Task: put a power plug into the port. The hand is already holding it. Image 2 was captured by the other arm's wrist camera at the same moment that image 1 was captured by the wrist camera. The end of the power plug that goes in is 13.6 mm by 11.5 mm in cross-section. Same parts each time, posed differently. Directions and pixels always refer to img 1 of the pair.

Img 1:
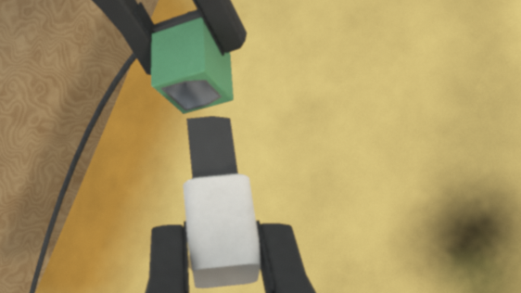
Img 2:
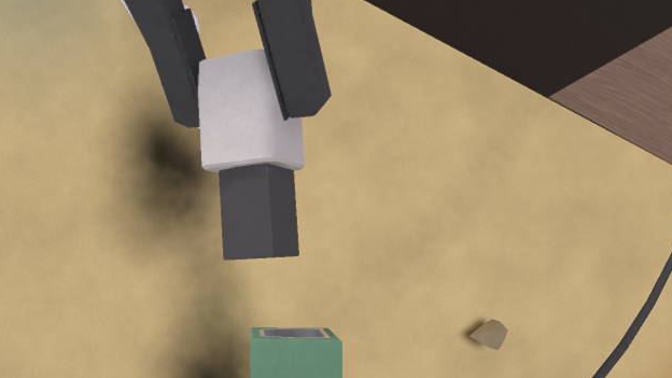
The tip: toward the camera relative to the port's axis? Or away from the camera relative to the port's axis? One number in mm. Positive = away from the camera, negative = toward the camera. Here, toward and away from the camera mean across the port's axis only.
-7
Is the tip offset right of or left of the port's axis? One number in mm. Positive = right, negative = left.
4
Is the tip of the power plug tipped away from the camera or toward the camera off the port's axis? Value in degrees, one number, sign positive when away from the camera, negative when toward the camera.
0
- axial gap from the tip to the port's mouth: 15 mm

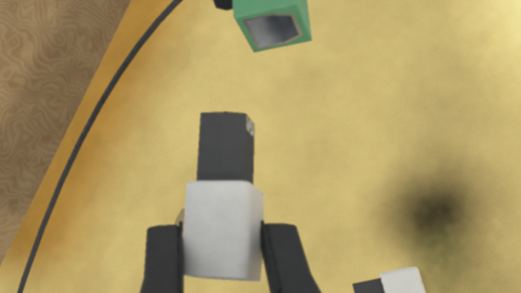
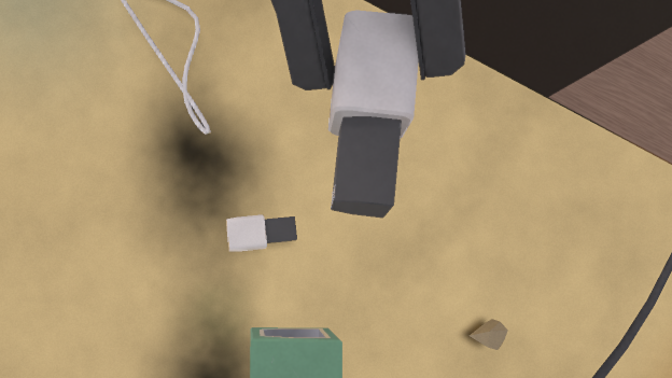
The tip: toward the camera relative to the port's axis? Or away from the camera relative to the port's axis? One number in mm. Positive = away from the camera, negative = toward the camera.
2
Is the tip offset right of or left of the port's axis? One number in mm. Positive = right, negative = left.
-13
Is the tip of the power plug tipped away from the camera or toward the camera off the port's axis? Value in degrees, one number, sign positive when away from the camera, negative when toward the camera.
-9
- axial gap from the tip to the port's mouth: 25 mm

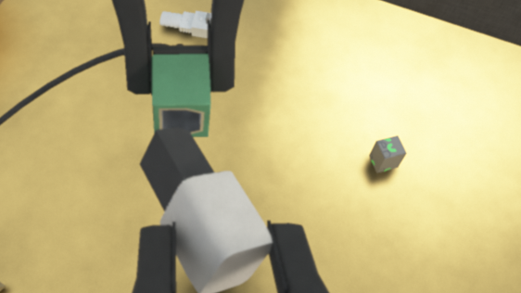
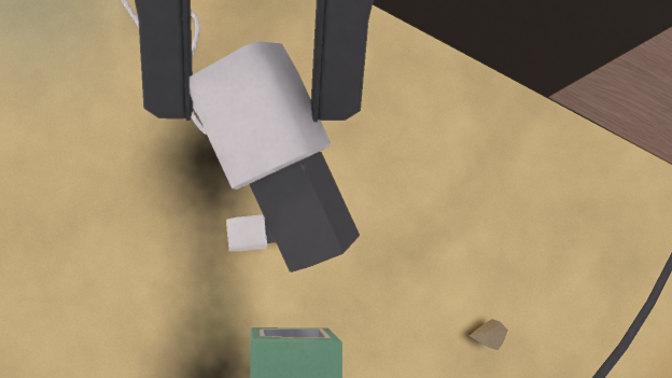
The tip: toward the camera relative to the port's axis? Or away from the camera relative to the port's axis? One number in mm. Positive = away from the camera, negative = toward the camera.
-15
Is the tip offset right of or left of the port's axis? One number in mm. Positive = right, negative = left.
-5
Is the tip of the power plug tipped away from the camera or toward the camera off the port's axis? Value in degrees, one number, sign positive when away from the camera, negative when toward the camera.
5
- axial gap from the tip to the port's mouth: 16 mm

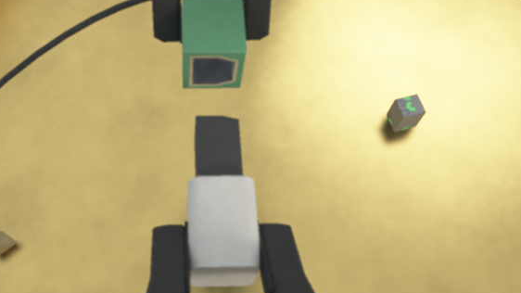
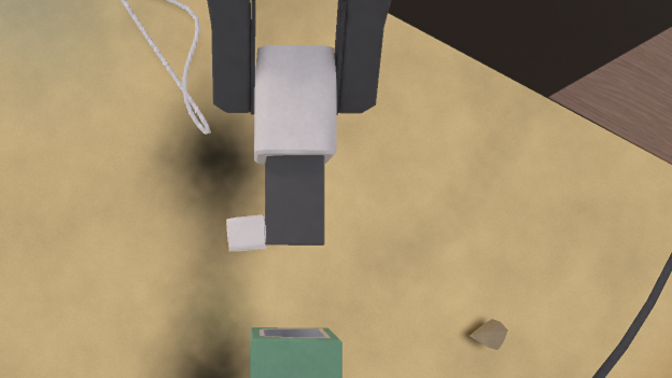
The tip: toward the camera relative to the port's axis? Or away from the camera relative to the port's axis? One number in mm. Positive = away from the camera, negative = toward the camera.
0
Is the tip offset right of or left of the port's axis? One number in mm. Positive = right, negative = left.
0
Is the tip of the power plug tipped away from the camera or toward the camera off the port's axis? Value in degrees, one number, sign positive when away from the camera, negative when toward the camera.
0
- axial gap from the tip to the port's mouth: 18 mm

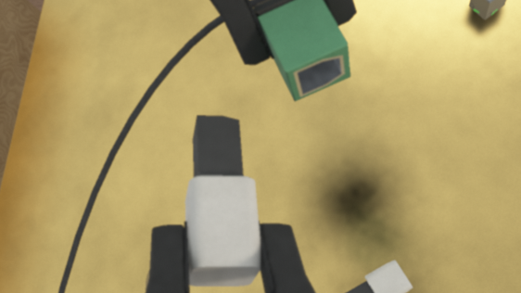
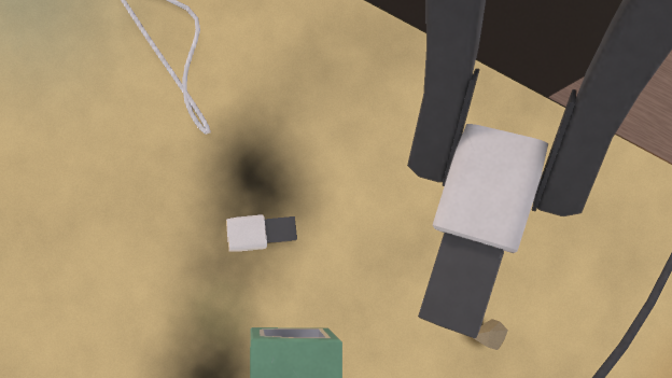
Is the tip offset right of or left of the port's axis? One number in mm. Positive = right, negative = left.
-31
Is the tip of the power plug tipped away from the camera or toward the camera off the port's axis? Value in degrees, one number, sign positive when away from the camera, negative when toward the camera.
6
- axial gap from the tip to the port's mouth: 2 mm
